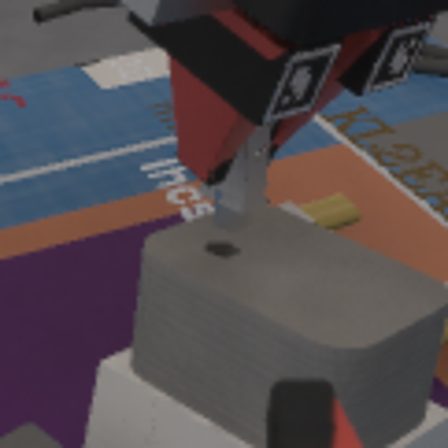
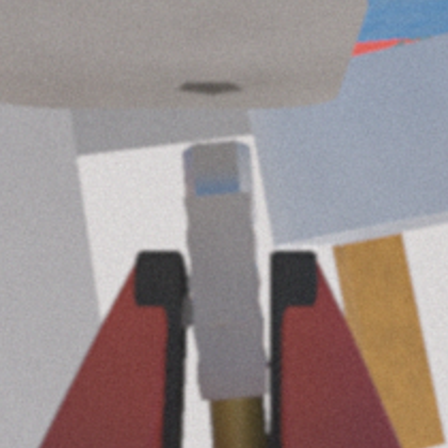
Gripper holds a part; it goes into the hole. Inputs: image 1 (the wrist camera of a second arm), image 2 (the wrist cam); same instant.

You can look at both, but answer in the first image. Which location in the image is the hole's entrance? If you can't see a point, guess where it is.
(221, 249)
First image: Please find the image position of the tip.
(229, 223)
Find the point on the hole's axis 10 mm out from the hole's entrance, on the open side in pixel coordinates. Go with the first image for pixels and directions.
(227, 208)
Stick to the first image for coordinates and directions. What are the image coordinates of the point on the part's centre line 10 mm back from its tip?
(233, 182)
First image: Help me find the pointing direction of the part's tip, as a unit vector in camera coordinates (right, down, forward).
[-0.05, 0.89, 0.44]
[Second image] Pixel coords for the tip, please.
(215, 145)
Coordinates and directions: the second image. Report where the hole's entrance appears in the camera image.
(209, 88)
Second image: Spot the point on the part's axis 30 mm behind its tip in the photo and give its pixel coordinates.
(237, 411)
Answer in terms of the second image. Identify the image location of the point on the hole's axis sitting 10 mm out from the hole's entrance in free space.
(208, 171)
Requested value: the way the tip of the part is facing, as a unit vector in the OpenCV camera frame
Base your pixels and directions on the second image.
[-0.09, -0.98, 0.19]
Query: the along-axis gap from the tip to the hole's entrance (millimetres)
7.2 mm
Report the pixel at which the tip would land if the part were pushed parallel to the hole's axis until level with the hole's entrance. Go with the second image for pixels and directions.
(215, 85)
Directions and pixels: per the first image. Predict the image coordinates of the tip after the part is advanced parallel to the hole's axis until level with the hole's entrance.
(225, 253)
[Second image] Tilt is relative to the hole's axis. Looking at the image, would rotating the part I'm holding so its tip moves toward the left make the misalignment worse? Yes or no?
Yes
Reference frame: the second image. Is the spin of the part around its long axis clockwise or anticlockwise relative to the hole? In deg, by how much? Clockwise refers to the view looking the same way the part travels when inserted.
0 degrees
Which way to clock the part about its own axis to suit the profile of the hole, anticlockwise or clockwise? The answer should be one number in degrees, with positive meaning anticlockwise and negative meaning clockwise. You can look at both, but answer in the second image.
0
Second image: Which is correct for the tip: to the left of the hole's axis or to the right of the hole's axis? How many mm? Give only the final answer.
Right, 0.7 mm
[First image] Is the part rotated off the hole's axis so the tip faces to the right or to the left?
Right
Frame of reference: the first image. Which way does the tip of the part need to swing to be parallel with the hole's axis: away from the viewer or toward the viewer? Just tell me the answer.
Toward
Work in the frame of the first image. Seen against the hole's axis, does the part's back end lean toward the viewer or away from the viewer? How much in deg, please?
Toward, 4 degrees
